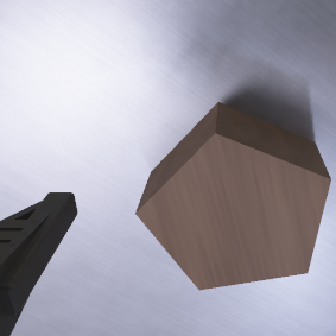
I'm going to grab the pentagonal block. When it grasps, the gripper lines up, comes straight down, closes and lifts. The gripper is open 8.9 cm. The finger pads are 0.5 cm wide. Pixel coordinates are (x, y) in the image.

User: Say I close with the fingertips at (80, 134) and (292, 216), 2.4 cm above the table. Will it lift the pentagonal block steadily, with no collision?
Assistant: No.
